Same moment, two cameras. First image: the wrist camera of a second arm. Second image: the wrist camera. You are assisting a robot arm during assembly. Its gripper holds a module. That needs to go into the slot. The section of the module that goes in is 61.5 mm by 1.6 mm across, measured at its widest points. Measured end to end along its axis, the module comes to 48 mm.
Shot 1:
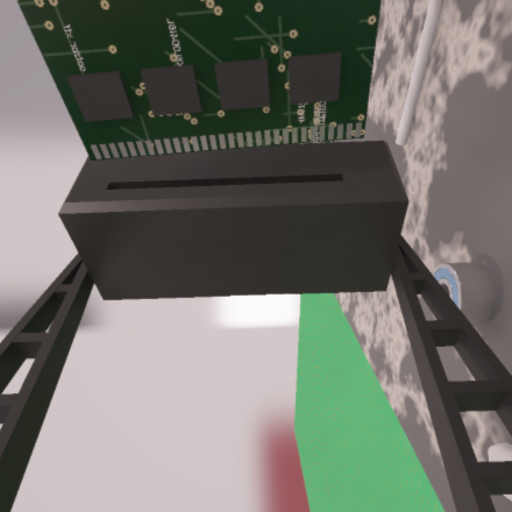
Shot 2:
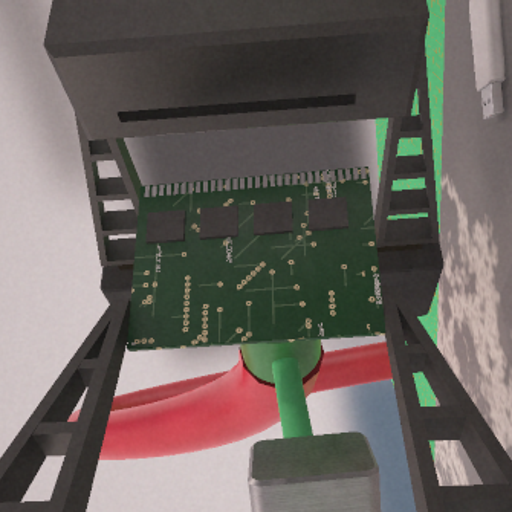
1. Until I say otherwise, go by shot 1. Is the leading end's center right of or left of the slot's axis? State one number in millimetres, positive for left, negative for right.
-1.7
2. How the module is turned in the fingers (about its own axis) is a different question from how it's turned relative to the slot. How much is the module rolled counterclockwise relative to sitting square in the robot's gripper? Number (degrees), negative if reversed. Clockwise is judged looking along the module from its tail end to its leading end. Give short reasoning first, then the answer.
Across its leading end, its midline runs from x=96, y=158 to x=358, y=136
Square in the fingers, that would run from x=97, y=155 to x=359, y=140
So it's rolled about 2° counterclockwise
=> 2
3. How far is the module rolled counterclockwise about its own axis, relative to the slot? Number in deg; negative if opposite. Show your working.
Across its leading end, its midline runs from x=96, y=158 to x=358, y=136
Matched to the slot, that would run from x=97, y=155 to x=359, y=140
So it's rolled about 2° counterclockwise
=> 2
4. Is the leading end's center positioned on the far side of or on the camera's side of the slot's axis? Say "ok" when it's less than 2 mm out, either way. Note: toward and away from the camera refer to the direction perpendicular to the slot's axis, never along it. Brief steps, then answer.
Shot 1: leading end at x=227, y=147, slot at x=224, y=181
Shot 2: leading end at x=253, y=177, slot at x=236, y=108
Let g be the gap along the axis, d the offset away from shot 1's camera, and s the offset to the right in shot 1
s ≈ 1.7 mm
In shot 1 it looks 7.3 mm out along the axis: 0.83 g + 0.56 d - 0.01 s = 7.3
In shot 2 it looks 16.9 mm out along the axis: 0.64 g - 0.74 d - 0.19 s = 16.9
Solving: g = 15.5 mm, d = -9.9 mm
=> Camera's side
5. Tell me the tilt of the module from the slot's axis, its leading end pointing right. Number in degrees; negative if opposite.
2
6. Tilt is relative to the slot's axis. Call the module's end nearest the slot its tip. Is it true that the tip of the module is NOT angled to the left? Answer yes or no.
yes
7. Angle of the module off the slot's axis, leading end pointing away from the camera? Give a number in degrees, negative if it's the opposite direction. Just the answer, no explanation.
3
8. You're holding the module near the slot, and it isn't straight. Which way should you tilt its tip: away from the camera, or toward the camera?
toward
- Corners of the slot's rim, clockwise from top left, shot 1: x=109, y=182, x=342, y=173, x=343, y=180, x=106, y=189
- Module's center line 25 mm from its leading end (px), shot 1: x=207, y=26
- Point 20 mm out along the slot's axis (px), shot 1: x=214, y=109
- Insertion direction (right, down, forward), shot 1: [0.04, 0.67, 0.74]
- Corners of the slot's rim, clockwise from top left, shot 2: x=116, y=112, x=356, y=93, x=355, y=104, x=120, y=122
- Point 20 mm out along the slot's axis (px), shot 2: x=237, y=165
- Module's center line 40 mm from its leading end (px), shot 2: x=254, y=310
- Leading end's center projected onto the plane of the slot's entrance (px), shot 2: x=251, y=135
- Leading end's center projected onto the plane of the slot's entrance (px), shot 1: x=234, y=203
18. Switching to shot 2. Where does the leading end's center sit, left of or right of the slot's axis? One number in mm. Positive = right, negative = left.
4.0
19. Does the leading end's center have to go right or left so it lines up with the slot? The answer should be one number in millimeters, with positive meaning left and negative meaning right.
4.0
